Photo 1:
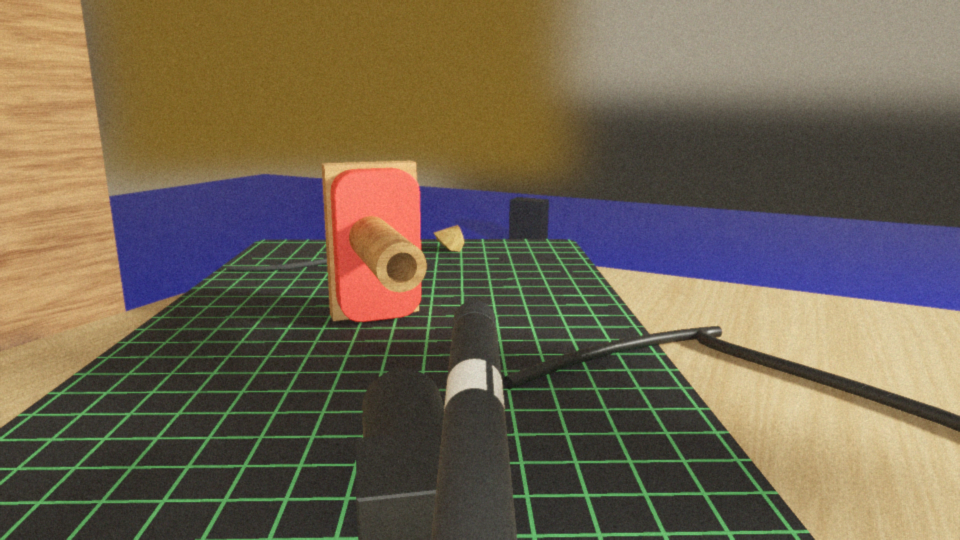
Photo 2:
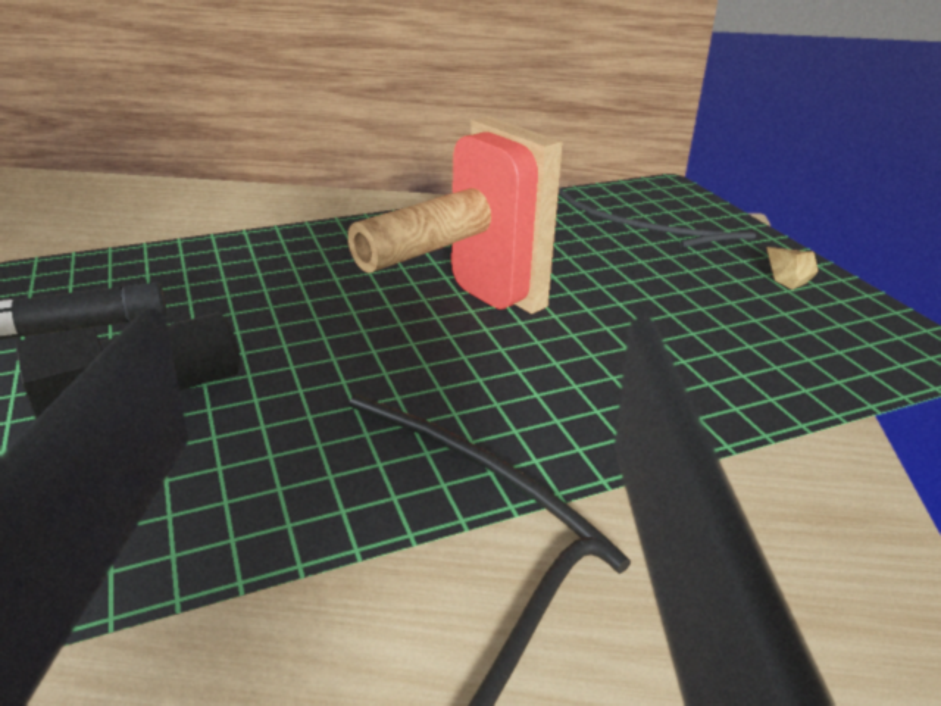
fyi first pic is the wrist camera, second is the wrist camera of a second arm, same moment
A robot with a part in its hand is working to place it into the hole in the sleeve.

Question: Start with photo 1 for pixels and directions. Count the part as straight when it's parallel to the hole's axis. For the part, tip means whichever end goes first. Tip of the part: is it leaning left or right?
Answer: Right.
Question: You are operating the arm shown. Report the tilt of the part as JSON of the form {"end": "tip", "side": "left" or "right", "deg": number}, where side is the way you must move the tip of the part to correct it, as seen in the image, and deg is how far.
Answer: {"end": "tip", "side": "left", "deg": 21}
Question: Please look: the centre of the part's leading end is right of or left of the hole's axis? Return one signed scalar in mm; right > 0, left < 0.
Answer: 0.4
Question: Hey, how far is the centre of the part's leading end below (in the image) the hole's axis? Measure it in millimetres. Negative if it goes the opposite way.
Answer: -5.4
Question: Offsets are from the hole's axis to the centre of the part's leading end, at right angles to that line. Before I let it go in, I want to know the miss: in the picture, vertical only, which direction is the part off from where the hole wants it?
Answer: Up
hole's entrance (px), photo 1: (401, 267)
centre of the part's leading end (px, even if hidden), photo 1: (474, 319)
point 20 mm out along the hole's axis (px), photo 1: (415, 280)
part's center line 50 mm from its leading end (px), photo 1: (474, 395)
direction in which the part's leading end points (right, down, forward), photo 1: [0.00, -0.25, 0.97]
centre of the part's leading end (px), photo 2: (163, 299)
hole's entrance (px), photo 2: (362, 247)
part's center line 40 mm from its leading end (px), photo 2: (33, 316)
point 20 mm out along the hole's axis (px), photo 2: (320, 261)
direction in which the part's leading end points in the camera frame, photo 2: [0.94, -0.16, 0.31]
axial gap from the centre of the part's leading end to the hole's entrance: 82.1 mm
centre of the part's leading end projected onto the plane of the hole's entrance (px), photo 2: (362, 236)
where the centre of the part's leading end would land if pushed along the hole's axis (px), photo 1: (402, 254)
